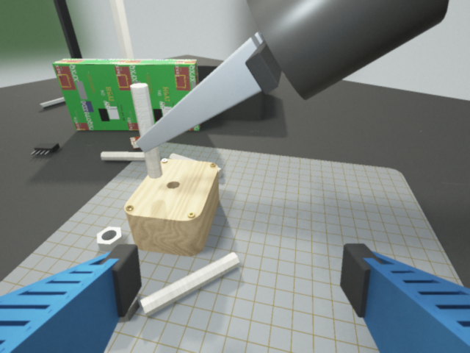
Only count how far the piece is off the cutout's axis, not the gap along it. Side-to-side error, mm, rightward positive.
-11 mm

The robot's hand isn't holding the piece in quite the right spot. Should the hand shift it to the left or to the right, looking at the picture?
It should shift it to the right.

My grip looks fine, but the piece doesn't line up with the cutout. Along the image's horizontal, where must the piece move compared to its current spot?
To the right of it.
